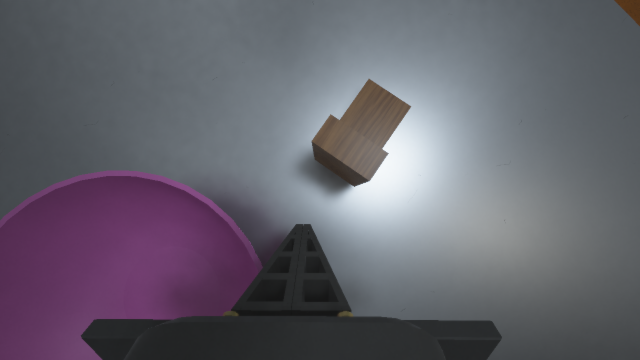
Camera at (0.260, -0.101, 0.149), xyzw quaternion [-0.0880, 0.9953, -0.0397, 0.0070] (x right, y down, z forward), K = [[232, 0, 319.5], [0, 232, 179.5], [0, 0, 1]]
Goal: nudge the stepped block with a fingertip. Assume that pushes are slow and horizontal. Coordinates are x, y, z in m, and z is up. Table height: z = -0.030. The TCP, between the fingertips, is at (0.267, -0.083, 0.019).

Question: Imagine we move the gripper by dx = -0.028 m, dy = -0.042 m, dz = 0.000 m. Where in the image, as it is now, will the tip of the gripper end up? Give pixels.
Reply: (365, 164)

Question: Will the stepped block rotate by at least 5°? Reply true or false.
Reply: true

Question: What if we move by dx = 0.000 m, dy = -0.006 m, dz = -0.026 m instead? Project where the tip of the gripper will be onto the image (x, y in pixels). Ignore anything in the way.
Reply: (308, 215)

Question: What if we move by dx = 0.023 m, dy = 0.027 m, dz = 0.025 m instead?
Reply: (236, 288)
